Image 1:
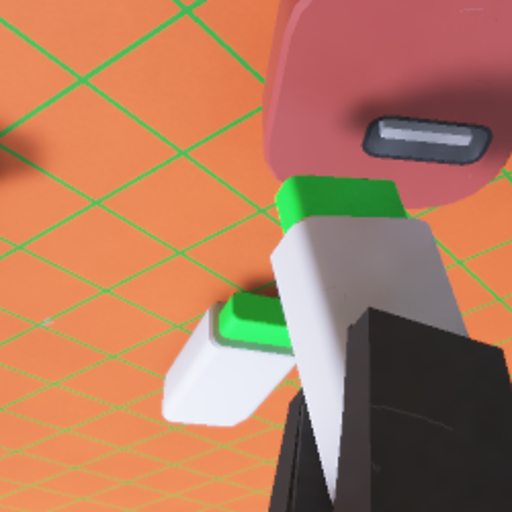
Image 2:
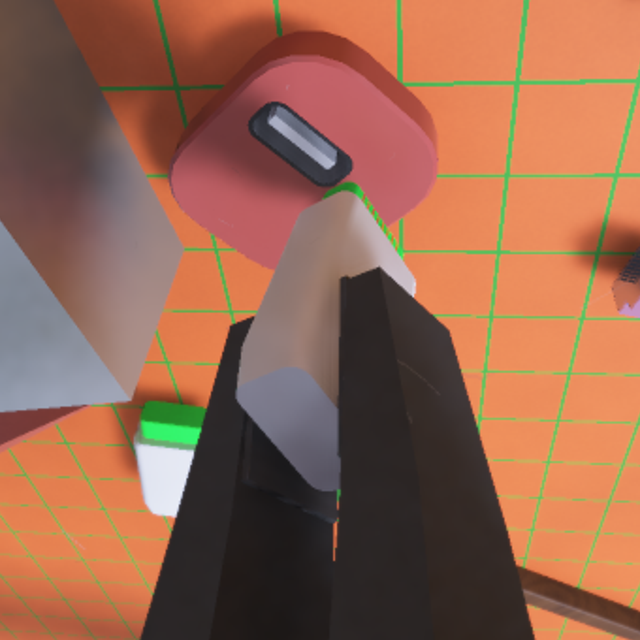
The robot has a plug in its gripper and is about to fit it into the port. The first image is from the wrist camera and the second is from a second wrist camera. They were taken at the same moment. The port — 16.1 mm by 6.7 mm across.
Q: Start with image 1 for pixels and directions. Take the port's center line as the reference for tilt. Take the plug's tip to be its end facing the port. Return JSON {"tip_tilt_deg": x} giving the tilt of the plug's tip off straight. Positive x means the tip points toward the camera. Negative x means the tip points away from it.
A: {"tip_tilt_deg": 8}
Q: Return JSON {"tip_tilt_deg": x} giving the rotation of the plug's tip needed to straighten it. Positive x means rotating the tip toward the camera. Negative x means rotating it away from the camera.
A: {"tip_tilt_deg": -8}
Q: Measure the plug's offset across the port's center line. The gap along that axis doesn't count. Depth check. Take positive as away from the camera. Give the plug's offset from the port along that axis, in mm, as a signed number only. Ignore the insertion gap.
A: -3.3
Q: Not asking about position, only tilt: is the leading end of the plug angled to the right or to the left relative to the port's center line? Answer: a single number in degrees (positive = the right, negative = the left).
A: -9
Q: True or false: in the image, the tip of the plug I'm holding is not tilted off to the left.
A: False
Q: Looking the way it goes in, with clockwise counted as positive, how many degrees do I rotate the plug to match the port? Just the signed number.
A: -12
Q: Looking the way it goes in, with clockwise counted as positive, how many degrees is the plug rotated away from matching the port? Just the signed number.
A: +12
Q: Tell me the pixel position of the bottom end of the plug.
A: (336, 190)
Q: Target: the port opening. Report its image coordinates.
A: (427, 141)
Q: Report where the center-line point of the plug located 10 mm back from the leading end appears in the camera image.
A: (357, 259)
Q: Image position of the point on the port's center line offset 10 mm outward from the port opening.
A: (439, 199)
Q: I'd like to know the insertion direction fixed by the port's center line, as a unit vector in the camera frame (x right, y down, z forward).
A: [-0.12, -0.83, 0.55]
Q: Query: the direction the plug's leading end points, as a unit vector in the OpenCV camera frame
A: [-0.28, -0.87, 0.41]
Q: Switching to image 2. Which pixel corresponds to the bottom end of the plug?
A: (364, 226)
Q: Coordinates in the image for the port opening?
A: (301, 146)
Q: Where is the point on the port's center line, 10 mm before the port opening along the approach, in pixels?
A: (293, 186)
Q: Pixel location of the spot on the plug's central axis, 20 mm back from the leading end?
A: (343, 304)
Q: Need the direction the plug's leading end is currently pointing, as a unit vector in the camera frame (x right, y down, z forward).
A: [0.16, -0.50, 0.85]
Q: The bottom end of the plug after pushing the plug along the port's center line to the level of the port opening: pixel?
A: (367, 190)
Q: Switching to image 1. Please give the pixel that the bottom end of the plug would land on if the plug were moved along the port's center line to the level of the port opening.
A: (331, 138)
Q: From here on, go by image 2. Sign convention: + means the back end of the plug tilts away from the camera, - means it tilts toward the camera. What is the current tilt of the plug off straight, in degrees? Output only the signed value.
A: -11
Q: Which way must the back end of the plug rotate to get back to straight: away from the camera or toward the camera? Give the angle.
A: Away from the camera, 11°
